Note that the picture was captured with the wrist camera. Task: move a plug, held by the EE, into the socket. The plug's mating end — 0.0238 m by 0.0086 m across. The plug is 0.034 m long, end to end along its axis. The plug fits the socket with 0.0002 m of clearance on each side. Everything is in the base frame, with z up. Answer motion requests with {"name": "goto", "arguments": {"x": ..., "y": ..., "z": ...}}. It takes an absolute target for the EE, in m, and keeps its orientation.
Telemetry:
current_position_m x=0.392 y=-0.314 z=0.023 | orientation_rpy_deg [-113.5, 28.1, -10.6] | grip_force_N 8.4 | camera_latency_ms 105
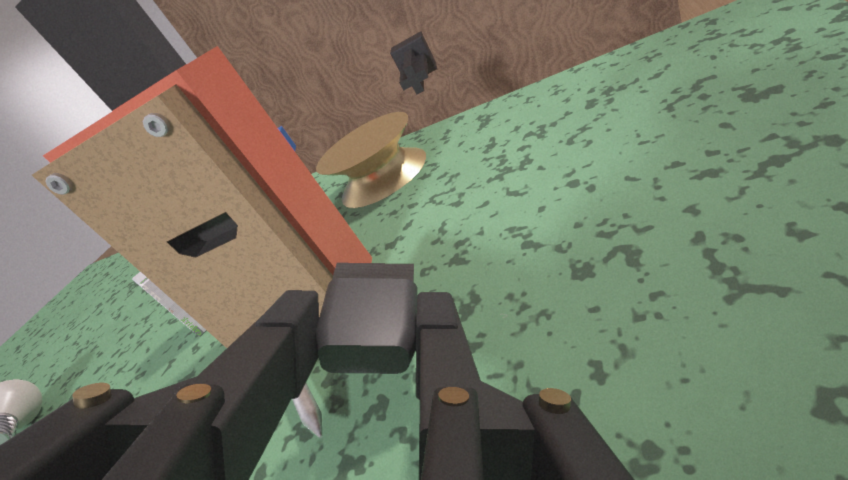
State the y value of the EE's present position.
-0.314
